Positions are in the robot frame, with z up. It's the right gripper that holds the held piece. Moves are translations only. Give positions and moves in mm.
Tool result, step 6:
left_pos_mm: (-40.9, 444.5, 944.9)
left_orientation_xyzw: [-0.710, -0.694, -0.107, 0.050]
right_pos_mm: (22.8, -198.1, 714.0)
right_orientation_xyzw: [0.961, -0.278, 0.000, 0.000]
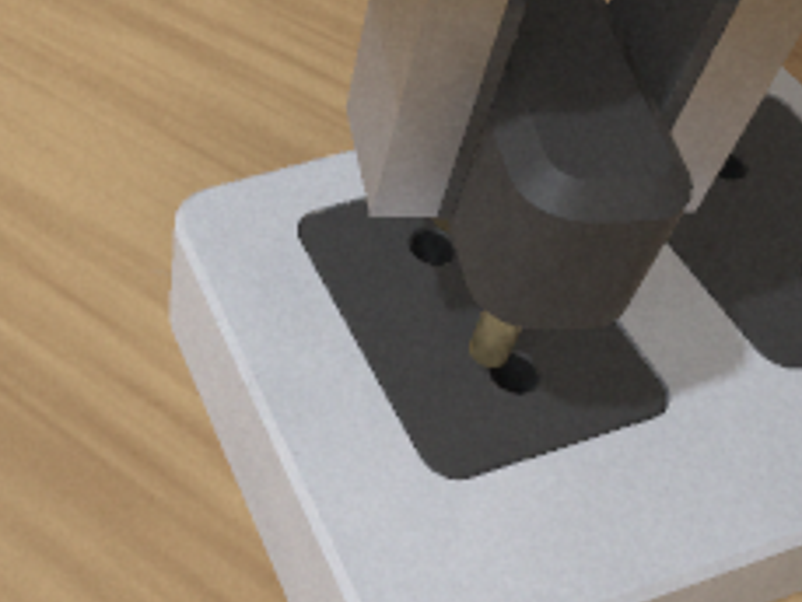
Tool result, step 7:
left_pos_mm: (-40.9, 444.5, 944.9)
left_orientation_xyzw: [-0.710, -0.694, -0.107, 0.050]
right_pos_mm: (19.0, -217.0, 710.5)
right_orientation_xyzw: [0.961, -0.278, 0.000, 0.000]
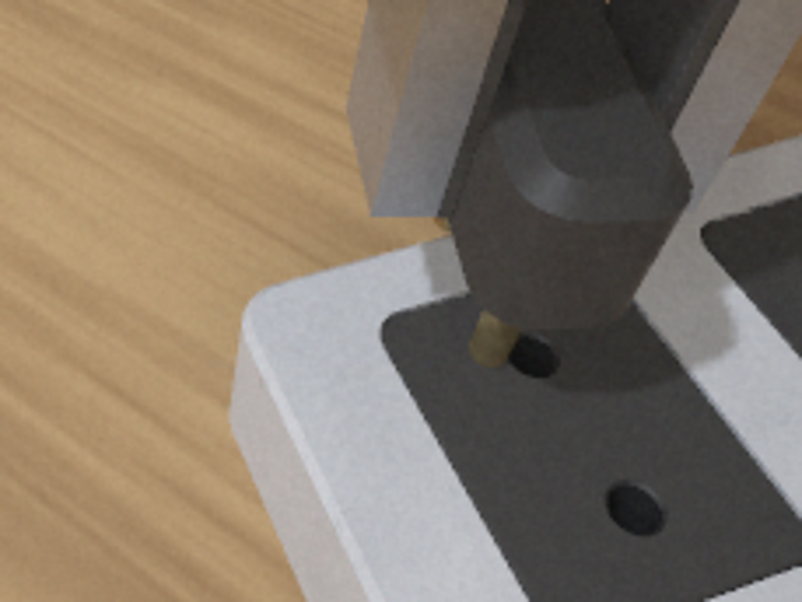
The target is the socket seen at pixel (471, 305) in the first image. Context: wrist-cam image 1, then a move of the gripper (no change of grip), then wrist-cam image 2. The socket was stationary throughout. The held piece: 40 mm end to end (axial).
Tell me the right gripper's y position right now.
-217.0
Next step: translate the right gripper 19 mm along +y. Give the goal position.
(19.0, -198.0, 710.5)
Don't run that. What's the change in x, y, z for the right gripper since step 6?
(-3.8, -18.9, -3.5)
